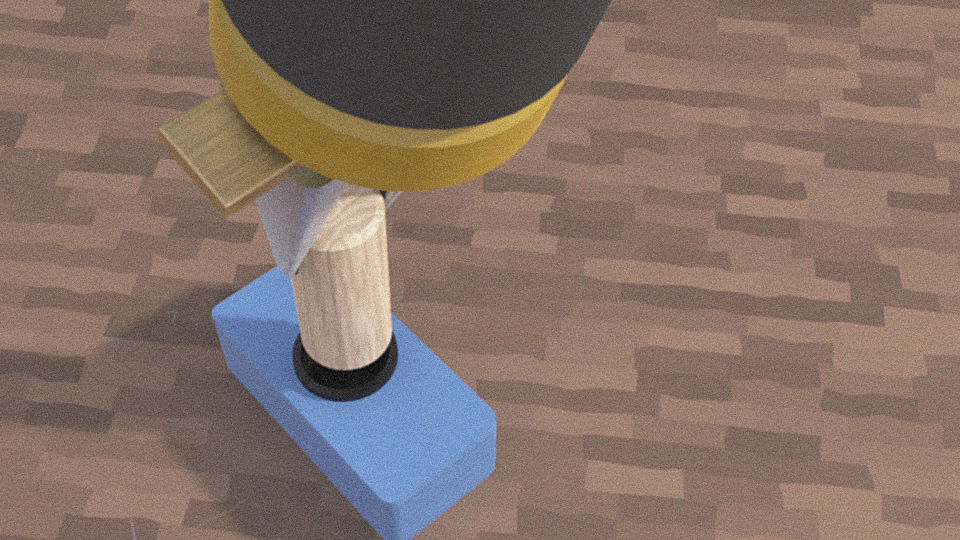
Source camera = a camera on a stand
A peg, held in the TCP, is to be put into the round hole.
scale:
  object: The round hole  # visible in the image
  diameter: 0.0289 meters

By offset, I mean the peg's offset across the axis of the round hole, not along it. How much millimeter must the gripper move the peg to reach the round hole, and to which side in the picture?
1 mm to the left

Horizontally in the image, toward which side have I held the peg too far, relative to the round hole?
The right.

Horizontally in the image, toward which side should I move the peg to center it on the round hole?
The left.

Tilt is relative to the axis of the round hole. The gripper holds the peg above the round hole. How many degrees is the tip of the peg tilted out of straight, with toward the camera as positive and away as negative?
-2°

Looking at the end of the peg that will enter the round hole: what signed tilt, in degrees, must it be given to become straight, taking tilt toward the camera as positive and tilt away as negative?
2°

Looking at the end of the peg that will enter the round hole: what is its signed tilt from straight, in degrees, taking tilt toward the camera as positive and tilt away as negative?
-2°

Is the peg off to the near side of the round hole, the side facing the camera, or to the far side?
near
